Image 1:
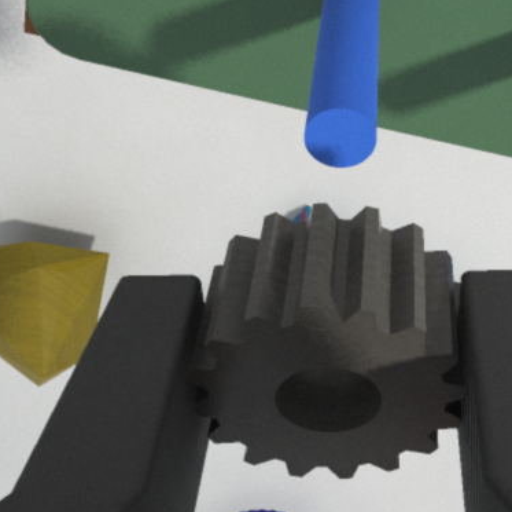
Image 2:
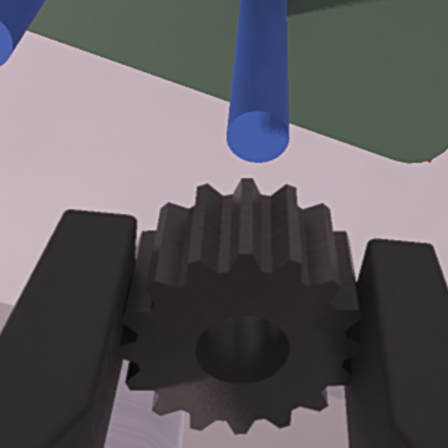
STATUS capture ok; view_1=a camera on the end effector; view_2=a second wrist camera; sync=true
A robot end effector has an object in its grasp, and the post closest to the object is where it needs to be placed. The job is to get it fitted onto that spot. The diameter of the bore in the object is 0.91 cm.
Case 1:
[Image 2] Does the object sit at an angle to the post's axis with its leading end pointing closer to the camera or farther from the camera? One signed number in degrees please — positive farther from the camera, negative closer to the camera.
3
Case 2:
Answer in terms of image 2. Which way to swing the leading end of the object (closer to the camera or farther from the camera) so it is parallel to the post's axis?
Closer
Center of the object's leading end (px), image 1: (337, 295)
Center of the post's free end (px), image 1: (340, 138)
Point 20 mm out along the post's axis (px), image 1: (331, 251)
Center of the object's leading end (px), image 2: (244, 267)
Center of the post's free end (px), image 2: (258, 137)
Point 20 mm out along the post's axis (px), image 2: (254, 235)
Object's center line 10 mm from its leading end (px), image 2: (243, 336)
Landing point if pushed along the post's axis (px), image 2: (251, 134)
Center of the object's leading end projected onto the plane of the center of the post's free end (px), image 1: (348, 141)
